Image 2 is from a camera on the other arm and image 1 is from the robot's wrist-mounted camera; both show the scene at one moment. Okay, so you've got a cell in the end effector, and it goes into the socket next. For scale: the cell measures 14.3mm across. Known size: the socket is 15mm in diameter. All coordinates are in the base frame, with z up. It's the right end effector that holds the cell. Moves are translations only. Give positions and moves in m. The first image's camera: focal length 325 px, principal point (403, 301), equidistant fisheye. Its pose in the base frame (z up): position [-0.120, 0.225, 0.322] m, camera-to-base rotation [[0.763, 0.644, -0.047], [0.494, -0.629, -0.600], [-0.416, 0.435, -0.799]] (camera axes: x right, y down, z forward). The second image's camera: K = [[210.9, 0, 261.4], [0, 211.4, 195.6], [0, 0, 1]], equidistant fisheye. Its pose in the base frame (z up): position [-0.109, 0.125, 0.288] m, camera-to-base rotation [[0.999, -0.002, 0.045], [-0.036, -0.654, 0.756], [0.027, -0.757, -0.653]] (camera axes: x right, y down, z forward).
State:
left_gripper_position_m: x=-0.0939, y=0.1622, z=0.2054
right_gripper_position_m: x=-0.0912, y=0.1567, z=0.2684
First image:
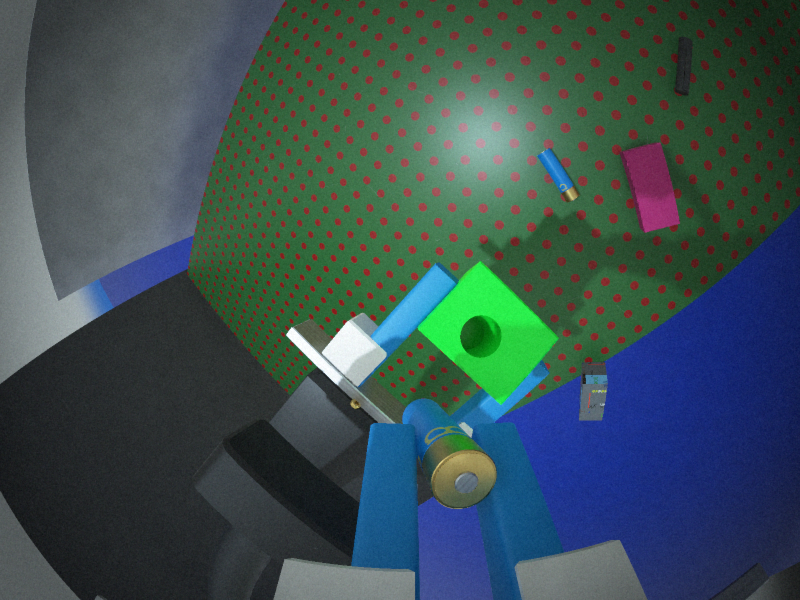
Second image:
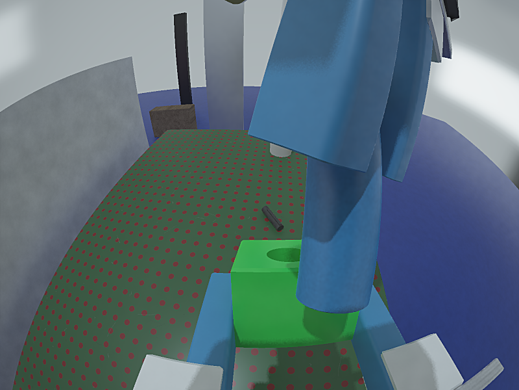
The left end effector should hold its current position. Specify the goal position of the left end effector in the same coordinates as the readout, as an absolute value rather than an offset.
x=-0.0939, y=0.1622, z=0.2054
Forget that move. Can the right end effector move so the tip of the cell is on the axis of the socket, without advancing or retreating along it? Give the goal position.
x=-0.0939, y=0.1842, z=0.2472
